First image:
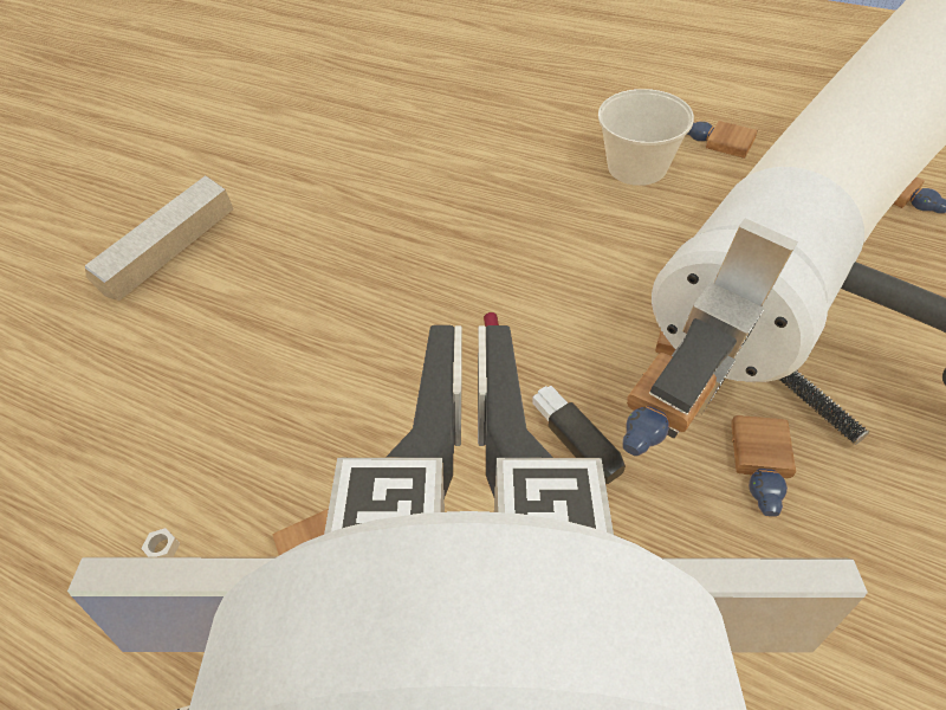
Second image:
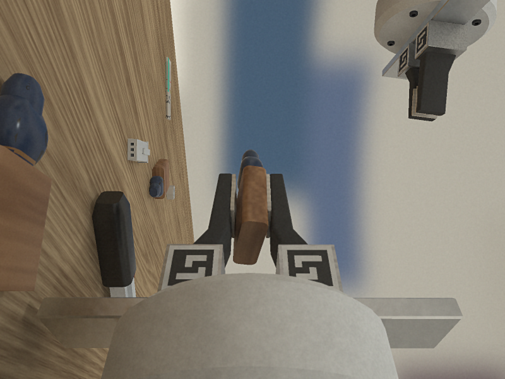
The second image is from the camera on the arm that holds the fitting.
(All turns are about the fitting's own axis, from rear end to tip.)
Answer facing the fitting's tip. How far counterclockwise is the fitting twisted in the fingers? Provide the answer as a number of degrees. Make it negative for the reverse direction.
10

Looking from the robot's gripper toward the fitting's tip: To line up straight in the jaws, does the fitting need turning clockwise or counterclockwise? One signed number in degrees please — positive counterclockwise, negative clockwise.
10

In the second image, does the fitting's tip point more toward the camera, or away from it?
Away

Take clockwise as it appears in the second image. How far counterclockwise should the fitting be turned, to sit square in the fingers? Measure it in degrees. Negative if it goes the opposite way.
10

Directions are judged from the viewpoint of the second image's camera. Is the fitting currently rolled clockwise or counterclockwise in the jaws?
Clockwise
